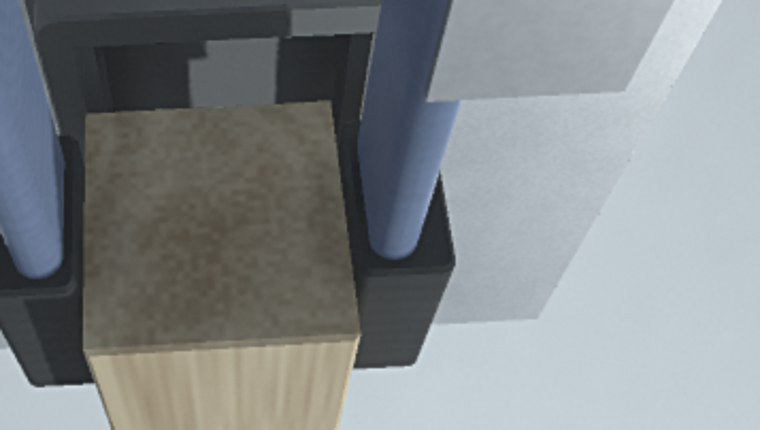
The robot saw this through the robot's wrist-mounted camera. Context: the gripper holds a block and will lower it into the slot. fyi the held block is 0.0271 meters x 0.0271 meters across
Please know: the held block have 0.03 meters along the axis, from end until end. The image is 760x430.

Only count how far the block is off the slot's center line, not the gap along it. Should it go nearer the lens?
Yes
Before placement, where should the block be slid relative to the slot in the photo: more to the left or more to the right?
It should be slid more to the right.
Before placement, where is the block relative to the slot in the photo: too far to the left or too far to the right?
It's too far to the left.
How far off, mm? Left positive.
2 mm
